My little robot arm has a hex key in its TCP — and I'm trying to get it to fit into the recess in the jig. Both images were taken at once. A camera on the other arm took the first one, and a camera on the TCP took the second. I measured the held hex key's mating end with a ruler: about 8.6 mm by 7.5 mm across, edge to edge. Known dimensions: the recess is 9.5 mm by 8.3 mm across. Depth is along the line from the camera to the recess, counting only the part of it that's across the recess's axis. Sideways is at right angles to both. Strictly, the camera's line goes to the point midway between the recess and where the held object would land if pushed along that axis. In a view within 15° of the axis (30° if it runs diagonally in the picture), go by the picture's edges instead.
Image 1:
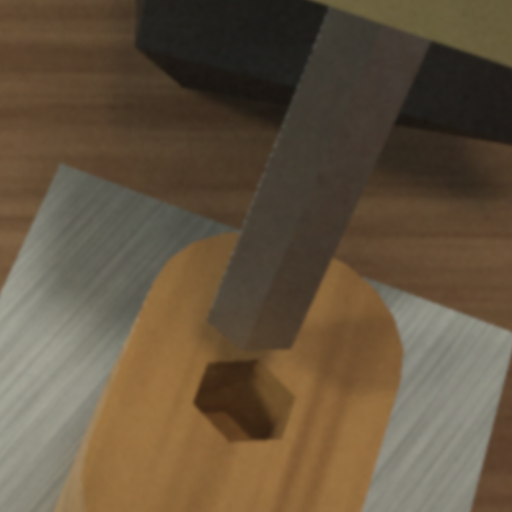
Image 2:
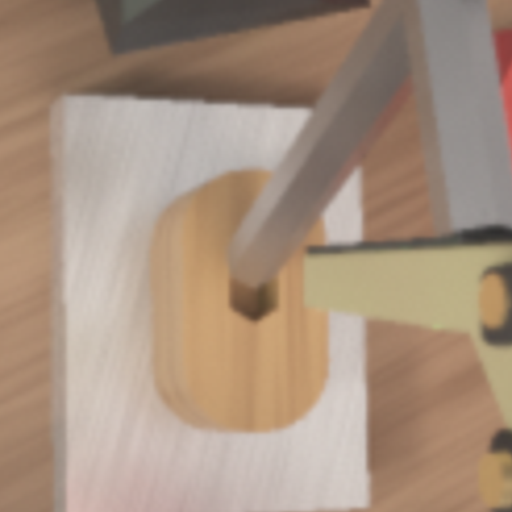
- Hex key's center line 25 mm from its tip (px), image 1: (349, 93)
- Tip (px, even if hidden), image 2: (251, 262)
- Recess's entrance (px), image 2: (254, 292)
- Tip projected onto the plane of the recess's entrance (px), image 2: (239, 266)
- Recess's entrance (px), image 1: (244, 400)
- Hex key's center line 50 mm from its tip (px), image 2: (352, 115)
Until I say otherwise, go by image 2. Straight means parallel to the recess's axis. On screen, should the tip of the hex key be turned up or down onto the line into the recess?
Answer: up
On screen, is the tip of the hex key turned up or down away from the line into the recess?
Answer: down
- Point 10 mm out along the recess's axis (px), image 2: (276, 287)
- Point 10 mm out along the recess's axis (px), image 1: (280, 344)
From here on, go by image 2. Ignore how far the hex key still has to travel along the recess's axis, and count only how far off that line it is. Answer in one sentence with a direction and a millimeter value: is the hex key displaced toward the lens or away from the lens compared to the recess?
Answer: It is displaced 1.2 mm toward the lens.
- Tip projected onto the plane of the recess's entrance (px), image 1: (232, 356)
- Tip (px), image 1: (251, 325)
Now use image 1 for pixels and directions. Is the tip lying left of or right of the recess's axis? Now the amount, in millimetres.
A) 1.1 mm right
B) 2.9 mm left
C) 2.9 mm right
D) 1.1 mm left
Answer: B
